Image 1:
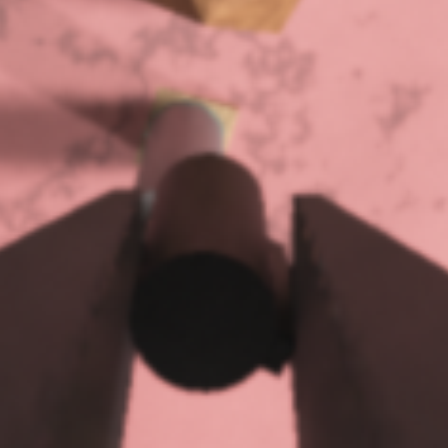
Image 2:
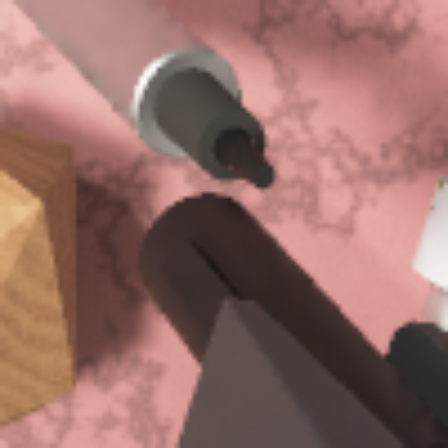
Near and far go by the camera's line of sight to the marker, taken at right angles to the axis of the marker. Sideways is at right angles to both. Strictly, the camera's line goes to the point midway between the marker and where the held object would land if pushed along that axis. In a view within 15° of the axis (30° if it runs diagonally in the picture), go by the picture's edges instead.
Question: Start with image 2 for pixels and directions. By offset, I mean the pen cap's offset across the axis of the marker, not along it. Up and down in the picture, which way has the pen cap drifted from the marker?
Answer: Down
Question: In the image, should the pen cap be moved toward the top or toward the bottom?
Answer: Top
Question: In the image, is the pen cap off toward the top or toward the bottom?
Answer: Bottom
